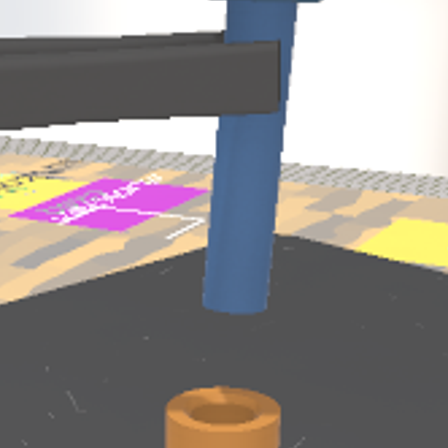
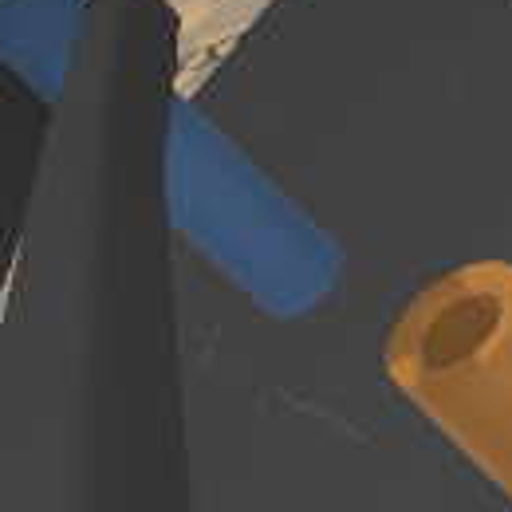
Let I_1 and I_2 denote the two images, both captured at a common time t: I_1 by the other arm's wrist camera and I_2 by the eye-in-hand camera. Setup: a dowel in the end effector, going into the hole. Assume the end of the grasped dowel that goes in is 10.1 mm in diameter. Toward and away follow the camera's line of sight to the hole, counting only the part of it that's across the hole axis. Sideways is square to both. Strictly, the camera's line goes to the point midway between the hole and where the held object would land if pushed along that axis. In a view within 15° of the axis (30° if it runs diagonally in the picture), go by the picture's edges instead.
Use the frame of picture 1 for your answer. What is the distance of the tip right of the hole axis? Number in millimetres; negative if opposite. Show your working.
Tip at x=234, y=305, hole at x=223, y=408
Gap along the axis ≈ 13.5 mm
Pushed straight in, it lands at x=231, y=386
Its miss has a component of 7.1 px right
Scale that way ≈ 6.3 px/mm
Offset = 7.1 / 6.3 = 1.1 mm
So: +1.1
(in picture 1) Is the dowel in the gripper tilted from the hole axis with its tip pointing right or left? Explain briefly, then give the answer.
Tip at x=234, y=305
30 mm back along its center line: x=252, y=104
If it were straight, that would be at x=242, y=106
The difference has a component of 10.9 px right
At about 6.88 px/mm, that's 10.9 / 6.88 = 1.6 mm
Its back end leans asin(1.6 / 30) = 3° that way, so its tip points left
So: left
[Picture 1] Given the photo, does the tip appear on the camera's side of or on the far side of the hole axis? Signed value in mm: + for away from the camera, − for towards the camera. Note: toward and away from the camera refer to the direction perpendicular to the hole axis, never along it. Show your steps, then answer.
Picture 1: tip at x=234, y=305, hole at x=223, y=408
Picture 2: tip at x=308, y=282, hole at x=454, y=323
Let g be the gap along the axis, d the offset away from picture 1's camera, and s the offset to the right in picture 1
s ≈ 1.1 mm
In picture 1 it looks 16.1 mm out along the axis: 0.92 g + 0.39 d = 16.1
In picture 2 it looks -8.6 mm across the axis (right is positive): -0.95 d + 0.3 s = -8.6
Solving: g = 13.5 mm, d = 9.4 mm
So: +9.4
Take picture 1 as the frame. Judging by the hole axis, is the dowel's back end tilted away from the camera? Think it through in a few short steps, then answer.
If it were straight, the dowel would be seen about 72° from end-on
It's seen about 77° from end-on
Its back end leans 77 - 72 = 5° away from the camera, so its tip points towards the camera
So: yes
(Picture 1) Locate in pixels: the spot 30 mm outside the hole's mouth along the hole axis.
x=230, y=216
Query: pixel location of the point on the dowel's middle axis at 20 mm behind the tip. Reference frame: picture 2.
x=176, y=158
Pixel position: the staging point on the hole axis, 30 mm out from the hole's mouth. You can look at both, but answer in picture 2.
x=286, y=135
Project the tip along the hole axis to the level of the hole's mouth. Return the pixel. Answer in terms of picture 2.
x=381, y=360
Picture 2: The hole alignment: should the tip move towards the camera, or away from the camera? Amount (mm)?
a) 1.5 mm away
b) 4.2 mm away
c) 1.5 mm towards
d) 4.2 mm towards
d
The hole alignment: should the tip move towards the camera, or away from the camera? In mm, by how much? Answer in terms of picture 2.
4.2 mm towards
